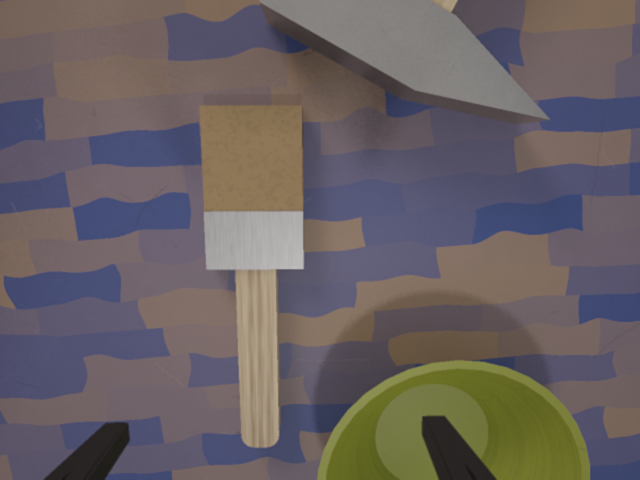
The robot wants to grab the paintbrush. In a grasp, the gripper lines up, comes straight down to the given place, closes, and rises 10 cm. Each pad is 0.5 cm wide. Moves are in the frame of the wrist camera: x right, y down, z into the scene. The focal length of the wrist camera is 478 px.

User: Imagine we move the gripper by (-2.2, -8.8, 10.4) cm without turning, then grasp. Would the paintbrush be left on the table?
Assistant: No.

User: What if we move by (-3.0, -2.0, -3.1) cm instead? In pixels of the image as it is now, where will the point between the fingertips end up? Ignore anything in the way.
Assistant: (69, 379)

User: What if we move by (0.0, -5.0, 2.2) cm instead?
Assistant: (283, 209)

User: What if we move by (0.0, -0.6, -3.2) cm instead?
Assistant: (256, 472)

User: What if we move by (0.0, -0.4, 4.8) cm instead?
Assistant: (289, 358)

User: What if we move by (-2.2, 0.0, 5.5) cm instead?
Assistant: (224, 364)

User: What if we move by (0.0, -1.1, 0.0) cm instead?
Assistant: (275, 380)

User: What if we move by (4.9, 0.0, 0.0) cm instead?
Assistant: (493, 428)
